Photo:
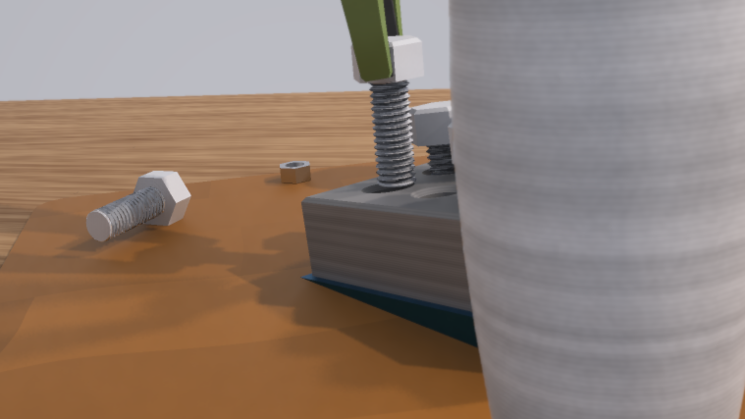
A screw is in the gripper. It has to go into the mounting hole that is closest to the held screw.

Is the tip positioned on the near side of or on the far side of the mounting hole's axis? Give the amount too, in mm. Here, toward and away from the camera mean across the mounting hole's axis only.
far side, 2 mm
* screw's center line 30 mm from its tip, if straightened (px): (383, 82)
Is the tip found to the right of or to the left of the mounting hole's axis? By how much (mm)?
right, 3 mm
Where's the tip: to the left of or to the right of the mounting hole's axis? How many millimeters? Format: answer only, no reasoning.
right, 3 mm
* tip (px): (396, 182)
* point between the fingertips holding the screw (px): (385, 76)
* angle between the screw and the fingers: 8°
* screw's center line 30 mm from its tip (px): (388, 82)
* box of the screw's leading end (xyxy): [377, 177, 415, 187]
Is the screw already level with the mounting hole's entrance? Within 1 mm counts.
yes
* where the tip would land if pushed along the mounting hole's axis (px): (397, 184)
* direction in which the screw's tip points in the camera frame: [0.10, 0.96, 0.25]
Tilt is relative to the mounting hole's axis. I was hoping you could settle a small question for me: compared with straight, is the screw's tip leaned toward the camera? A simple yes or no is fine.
No
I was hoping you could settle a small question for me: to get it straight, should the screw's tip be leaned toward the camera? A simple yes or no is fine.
Yes
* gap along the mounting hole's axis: 1 mm
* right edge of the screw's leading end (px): (416, 180)
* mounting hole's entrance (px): (387, 187)
